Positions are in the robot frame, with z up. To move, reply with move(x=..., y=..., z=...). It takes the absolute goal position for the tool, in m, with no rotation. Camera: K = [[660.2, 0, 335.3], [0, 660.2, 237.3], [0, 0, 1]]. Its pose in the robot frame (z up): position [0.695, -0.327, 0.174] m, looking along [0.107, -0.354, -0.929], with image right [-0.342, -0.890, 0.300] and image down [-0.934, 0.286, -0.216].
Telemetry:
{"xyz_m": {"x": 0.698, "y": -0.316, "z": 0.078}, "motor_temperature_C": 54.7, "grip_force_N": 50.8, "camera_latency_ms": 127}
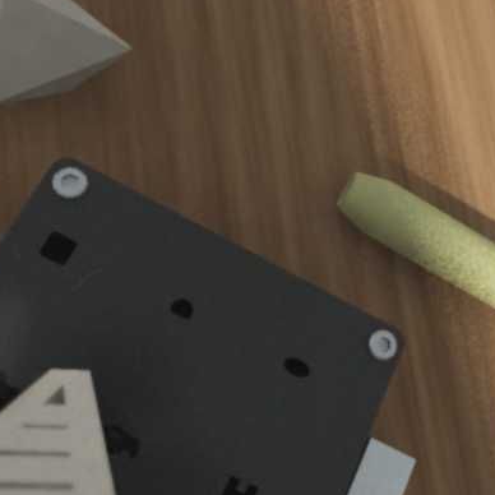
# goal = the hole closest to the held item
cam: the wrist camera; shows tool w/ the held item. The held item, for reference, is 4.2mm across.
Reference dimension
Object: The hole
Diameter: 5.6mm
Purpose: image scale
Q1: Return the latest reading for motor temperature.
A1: 54.7 C
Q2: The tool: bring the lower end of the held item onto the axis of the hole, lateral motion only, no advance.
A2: move(x=0.701, y=-0.313, z=0.078)
